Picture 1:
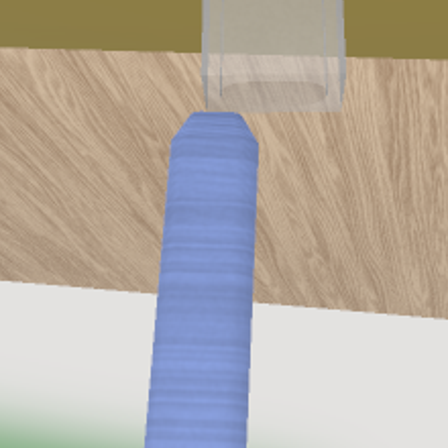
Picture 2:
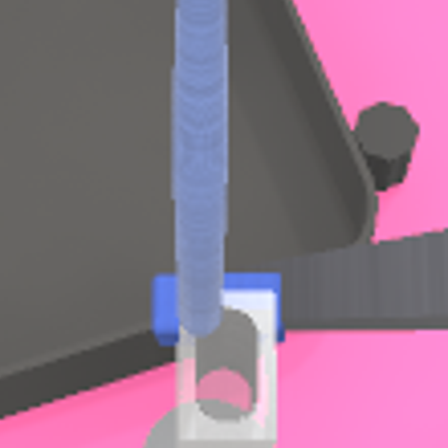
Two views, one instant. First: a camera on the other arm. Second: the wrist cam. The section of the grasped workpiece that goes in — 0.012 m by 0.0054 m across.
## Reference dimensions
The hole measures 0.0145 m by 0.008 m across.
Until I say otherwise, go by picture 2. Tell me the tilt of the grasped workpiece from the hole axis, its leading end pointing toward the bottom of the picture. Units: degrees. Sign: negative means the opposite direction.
2
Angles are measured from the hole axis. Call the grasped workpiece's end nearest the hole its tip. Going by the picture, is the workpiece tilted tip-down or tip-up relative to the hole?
tip-down
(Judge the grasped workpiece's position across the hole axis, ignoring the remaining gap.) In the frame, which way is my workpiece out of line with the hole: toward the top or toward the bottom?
top
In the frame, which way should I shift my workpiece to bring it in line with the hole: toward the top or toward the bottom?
bottom
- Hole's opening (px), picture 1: (273, 94)
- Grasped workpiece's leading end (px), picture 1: (216, 116)
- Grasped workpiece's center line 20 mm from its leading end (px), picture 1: (207, 261)
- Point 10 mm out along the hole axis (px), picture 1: (274, 164)
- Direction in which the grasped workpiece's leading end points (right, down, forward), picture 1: [0.03, -0.88, 0.48]
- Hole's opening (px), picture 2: (226, 364)
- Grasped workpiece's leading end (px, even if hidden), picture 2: (200, 299)
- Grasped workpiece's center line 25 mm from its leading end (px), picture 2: (200, 234)
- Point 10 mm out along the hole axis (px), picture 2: (228, 345)
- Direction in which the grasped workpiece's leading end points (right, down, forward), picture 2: [0.01, 0.41, 0.91]
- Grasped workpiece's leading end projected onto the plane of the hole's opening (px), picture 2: (200, 302)
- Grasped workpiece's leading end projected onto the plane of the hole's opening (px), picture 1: (216, 105)
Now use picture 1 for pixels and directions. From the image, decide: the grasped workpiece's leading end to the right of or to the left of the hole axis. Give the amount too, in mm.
7.8 mm left
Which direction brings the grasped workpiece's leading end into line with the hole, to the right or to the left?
Right
